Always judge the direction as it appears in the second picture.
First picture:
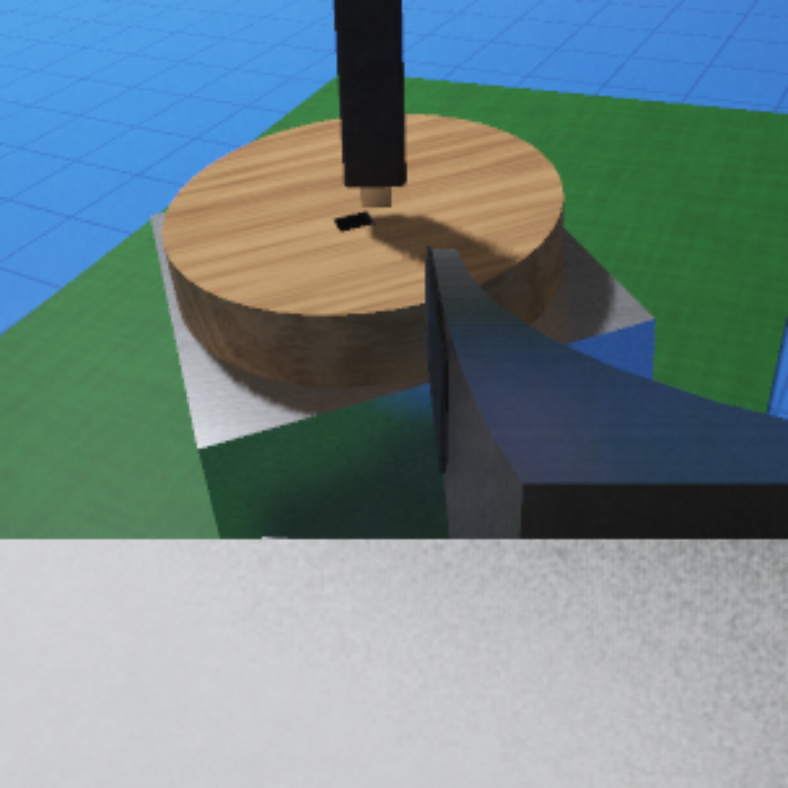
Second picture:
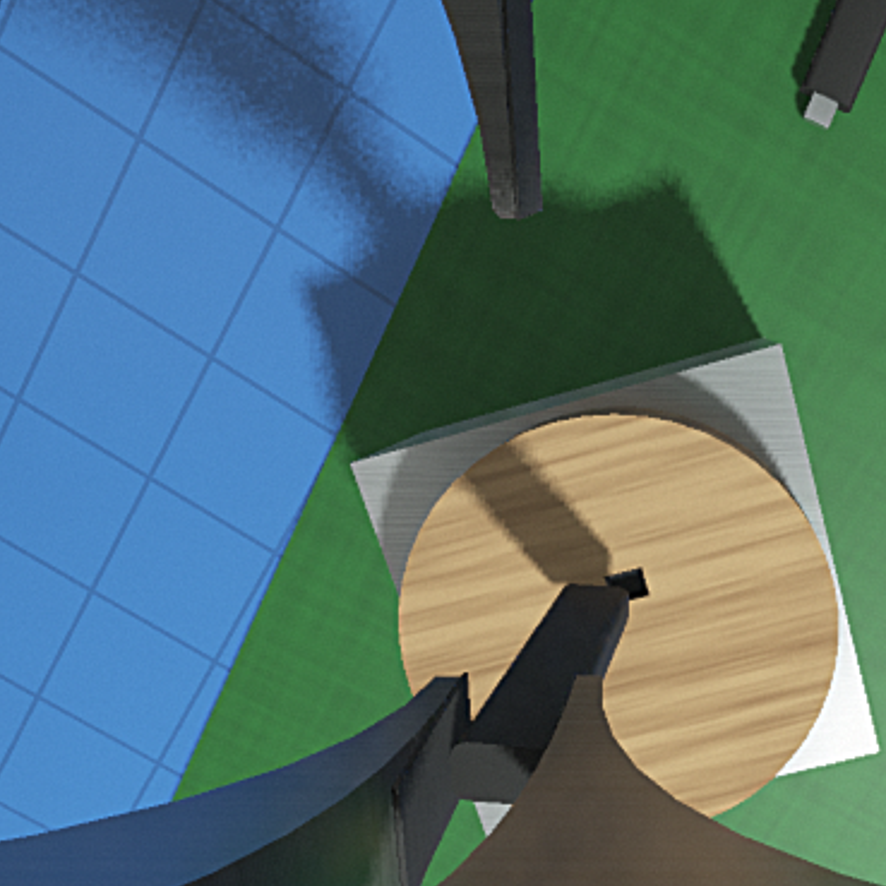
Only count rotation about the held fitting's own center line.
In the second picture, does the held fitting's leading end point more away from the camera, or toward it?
away
